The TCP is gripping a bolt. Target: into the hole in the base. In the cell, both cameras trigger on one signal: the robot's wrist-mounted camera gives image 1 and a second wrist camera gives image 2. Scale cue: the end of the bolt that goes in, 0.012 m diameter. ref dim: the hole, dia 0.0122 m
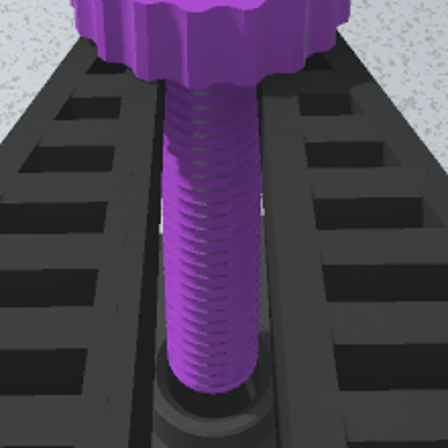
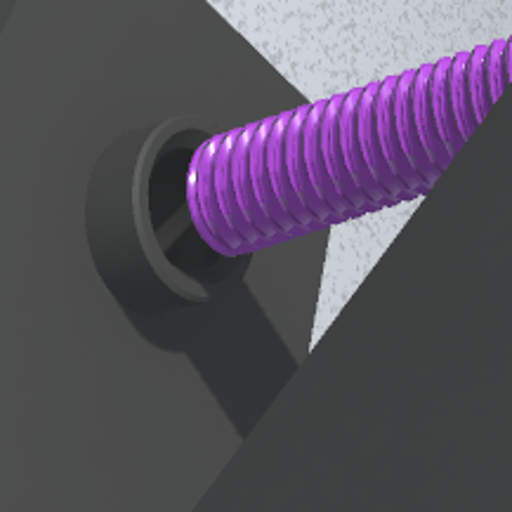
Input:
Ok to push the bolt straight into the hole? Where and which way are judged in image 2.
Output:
Yes. It's lined up and straight, so guide it straight in.
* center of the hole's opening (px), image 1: [213, 366]
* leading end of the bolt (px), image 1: [212, 353]
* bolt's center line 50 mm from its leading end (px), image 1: [211, 41]
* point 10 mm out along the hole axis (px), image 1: [212, 314]
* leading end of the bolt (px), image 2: [223, 196]
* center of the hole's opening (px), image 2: [202, 204]
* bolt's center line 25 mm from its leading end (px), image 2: [449, 121]
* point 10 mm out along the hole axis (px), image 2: [289, 175]
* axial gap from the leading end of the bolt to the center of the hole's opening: 2.5 mm
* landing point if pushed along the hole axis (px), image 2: [202, 203]
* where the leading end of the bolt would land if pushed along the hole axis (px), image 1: [213, 365]

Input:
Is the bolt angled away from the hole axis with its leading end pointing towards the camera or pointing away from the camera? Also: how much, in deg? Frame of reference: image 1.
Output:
towards, 0.2°
